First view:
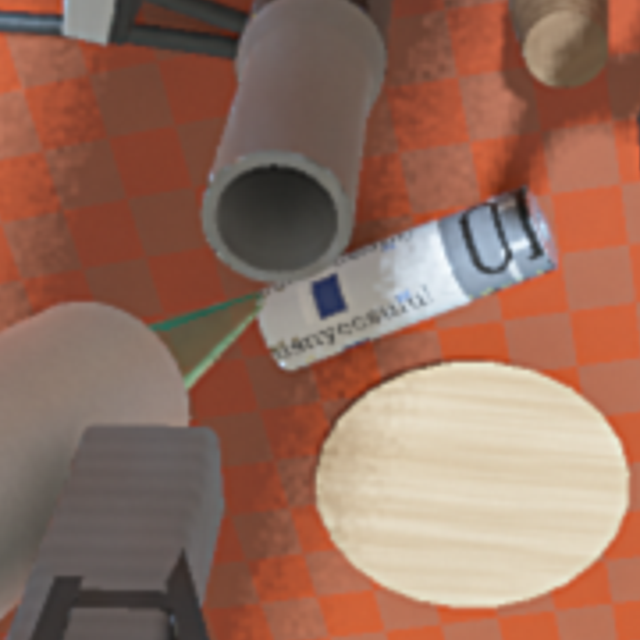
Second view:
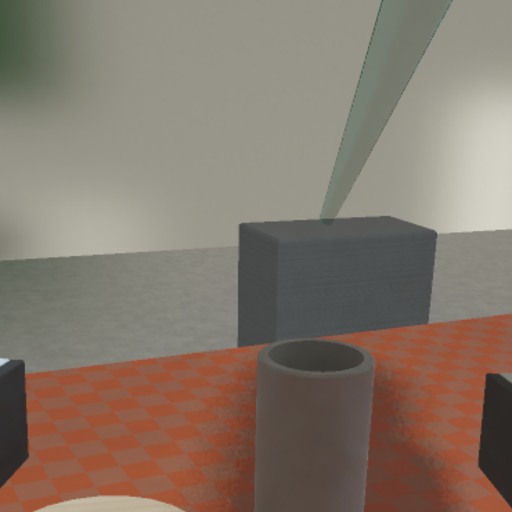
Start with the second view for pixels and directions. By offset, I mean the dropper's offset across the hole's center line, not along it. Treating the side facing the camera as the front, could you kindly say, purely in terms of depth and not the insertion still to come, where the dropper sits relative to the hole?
In front of it
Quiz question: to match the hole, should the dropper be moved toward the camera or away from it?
Away from it
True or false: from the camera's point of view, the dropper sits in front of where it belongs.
True
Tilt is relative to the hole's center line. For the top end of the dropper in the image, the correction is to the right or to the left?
left
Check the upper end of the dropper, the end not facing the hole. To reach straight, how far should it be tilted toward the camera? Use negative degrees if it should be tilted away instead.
-14°
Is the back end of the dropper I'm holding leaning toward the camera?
Yes.
